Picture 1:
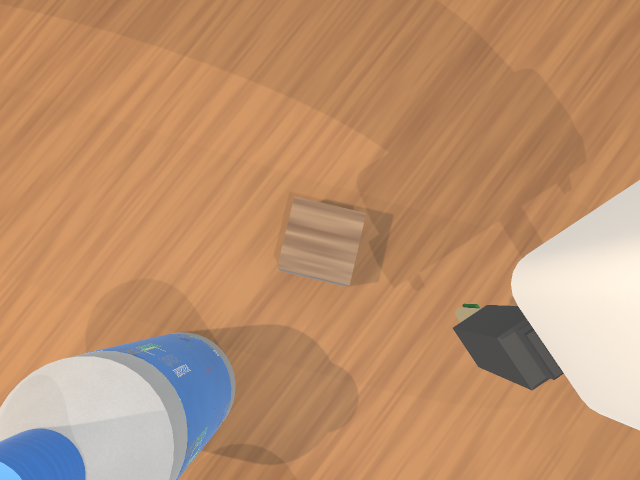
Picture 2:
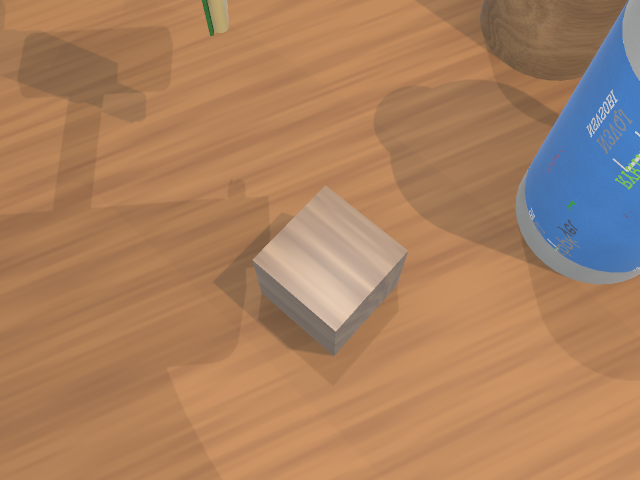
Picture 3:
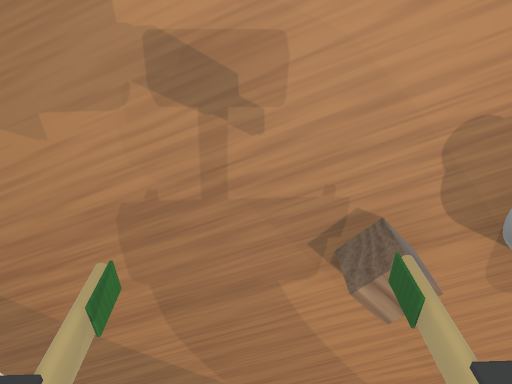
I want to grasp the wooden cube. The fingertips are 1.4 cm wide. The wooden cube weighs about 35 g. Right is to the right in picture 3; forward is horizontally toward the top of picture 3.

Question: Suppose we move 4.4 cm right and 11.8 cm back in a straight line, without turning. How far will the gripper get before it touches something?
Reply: All the way
